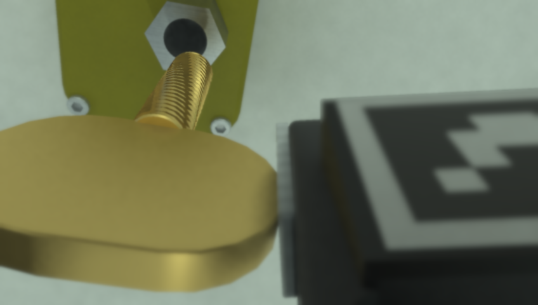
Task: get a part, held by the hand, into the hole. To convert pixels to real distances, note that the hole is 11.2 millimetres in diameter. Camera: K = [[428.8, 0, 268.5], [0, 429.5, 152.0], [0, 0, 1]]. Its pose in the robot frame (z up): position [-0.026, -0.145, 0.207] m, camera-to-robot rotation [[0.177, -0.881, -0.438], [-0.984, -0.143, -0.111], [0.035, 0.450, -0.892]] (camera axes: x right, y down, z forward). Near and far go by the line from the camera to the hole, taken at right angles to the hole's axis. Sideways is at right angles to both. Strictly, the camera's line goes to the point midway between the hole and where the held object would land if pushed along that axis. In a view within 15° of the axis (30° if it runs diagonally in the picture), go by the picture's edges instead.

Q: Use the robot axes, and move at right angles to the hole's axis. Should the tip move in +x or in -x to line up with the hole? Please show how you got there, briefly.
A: Move right ≈ -4.2 mm, along [-0.27, -0.96, -0.03]
Move away from the camera ≈ -0.8 mm, along [-0.96, 0.27, -0.11]
x: -4.2 × -0.27 + -0.8 × -0.96 = 1.9 mm
Final answer: +x
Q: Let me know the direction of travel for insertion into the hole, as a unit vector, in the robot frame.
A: [0.11, 0.00, -0.99]
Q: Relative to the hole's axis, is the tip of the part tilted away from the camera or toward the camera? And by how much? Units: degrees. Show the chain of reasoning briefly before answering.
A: If it were straight, the part would be seen about 24° from end-on
It's seen about 21° from end-on
Its rear end leans 24 - 21 = 3° toward the camera, so its tip points away from the camera
Final answer: 3° away
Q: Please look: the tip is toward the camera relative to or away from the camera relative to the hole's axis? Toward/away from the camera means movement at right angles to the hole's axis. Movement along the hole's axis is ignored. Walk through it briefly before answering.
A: Tip at [191, 72], hole at [185, 40]
Gap along the axis ≈ 14.9 mm
Pushed straight in, it lands at [199, 49]
Its miss has a component of 2.9 px away from the camera
Scale that way ≈ 3.66 px/mm
Offset = 2.9 / 3.66 = 0.8 mm
Final answer: away
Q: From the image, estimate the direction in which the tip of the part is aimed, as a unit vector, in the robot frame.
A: [0.05, -0.03, -1.00]
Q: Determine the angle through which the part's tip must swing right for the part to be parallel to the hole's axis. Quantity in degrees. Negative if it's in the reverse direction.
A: -3
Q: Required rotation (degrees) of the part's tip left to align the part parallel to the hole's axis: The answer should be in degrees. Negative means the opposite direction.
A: 3
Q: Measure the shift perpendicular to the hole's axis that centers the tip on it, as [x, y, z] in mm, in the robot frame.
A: [1.9, 3.8, 0.2]
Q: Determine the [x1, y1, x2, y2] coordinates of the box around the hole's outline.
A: [163, 18, 207, 61]
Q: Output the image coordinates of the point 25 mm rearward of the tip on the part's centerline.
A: [169, 117]
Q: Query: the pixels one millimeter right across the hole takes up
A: 4.0
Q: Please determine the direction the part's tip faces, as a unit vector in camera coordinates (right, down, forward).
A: [0.00, -0.49, 0.87]
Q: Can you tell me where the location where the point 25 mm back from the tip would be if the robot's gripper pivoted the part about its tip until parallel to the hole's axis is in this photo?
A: [173, 124]
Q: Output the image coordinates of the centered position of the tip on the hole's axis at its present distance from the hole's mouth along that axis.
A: [175, 61]
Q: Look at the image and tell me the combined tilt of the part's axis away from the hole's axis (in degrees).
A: 4
